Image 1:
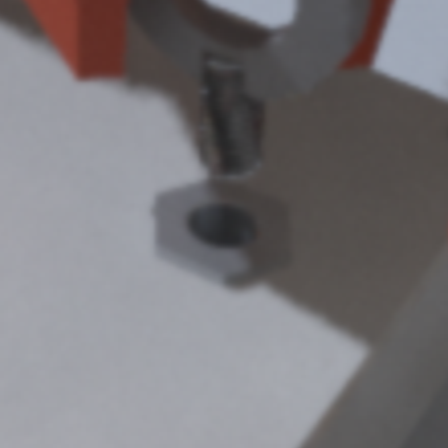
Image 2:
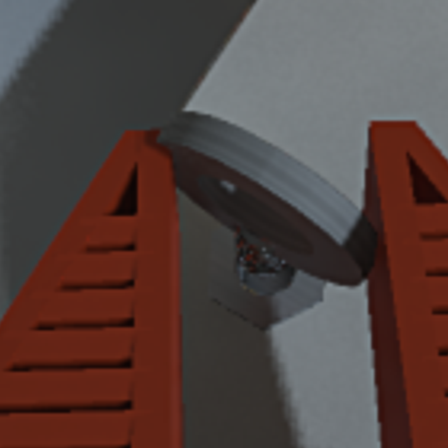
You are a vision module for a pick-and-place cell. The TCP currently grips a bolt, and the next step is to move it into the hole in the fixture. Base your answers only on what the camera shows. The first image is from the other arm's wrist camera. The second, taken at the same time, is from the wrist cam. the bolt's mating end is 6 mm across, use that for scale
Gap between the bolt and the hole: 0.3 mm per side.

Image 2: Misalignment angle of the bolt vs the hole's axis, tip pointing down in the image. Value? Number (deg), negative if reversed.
1
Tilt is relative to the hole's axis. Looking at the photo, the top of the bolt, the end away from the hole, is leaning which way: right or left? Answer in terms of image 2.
right
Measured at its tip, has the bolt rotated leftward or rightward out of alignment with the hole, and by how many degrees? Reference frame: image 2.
Leftward, 5°
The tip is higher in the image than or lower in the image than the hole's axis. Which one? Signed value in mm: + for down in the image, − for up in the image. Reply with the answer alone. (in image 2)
0.1
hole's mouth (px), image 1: (223, 223)
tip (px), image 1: (230, 159)
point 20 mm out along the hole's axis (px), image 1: (250, 49)
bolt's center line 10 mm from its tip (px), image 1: (233, 71)
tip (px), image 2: (263, 250)
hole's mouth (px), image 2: (266, 264)
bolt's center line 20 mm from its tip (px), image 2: (265, 201)
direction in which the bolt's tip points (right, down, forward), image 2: [0.01, 0.24, 0.97]
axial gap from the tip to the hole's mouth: 7.6 mm
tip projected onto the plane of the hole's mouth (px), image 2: (268, 265)
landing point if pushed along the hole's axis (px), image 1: (220, 223)
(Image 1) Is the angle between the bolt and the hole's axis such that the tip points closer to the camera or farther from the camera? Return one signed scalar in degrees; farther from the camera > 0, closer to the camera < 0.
1
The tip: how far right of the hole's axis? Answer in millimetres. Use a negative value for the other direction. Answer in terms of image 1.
-0.2
